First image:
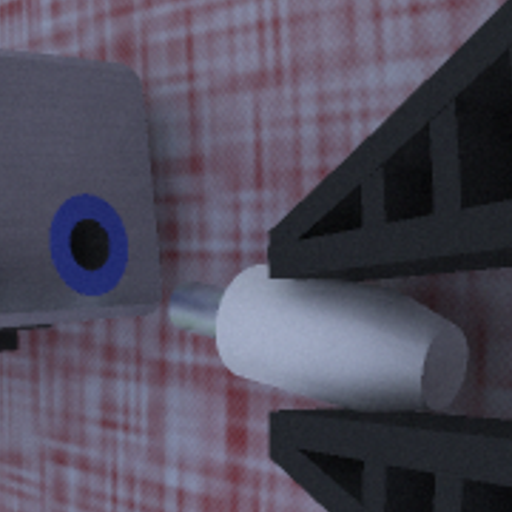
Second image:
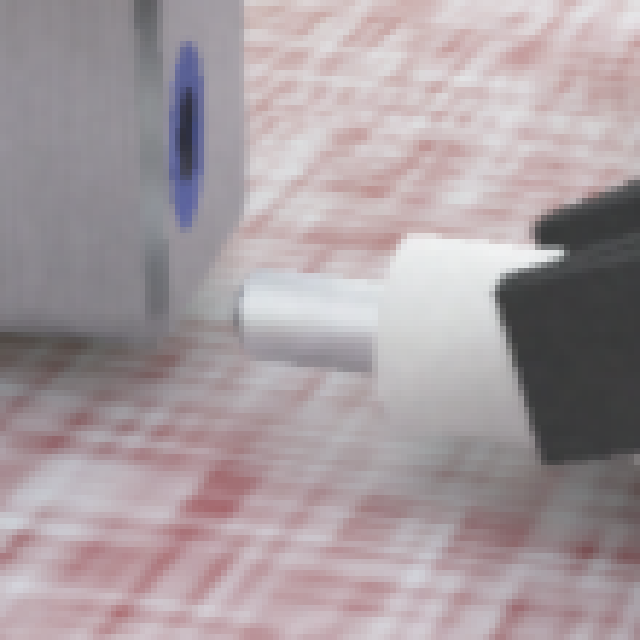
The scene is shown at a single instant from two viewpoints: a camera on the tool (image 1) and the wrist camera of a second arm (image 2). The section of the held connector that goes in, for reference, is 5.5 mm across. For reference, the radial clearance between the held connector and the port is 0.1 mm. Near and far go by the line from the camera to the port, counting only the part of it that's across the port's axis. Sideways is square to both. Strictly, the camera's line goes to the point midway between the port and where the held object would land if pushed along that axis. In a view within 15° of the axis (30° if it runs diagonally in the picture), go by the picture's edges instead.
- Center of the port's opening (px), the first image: [89, 244]
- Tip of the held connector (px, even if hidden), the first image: [182, 304]
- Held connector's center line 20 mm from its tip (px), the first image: [323, 337]
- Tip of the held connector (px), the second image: [246, 312]
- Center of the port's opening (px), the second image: [186, 135]
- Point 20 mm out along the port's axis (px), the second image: [501, 165]
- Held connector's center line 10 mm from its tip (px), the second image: [394, 331]
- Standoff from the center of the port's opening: 5.0 mm
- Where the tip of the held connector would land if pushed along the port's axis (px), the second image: [168, 305]
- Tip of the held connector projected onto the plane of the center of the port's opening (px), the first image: [151, 306]
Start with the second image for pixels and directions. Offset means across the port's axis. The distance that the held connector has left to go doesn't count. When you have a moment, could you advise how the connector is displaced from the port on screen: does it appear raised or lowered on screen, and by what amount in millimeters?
Lowered, 10.0 mm
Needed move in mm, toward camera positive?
-4.4 mm
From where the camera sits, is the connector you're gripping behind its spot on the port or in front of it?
In front
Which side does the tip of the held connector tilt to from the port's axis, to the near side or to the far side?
Far side
